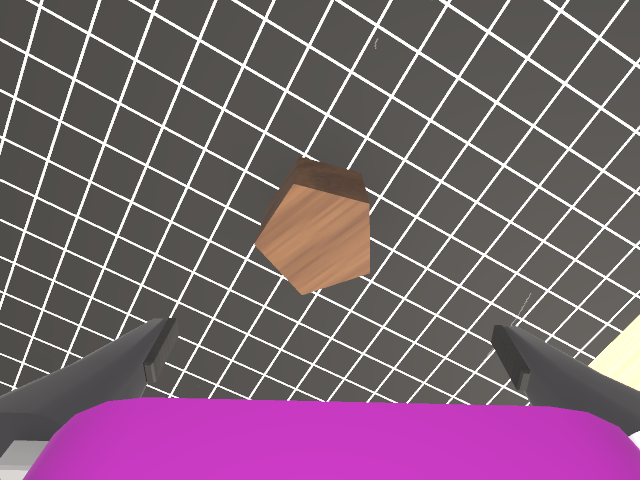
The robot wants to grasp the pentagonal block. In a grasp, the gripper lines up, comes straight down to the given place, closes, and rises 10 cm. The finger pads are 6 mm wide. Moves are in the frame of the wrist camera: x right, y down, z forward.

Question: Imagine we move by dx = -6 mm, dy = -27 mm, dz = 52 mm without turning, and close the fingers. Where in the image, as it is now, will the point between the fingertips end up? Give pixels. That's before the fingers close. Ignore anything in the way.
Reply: (316, 237)

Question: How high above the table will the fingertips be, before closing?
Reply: 37 mm

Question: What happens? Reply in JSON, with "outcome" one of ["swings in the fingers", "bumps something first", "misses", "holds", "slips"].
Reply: {"outcome": "holds"}

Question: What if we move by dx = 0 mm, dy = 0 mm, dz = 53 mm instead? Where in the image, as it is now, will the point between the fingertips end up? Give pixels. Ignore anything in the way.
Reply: (330, 303)

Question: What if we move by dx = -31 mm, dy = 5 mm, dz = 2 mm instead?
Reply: (228, 344)
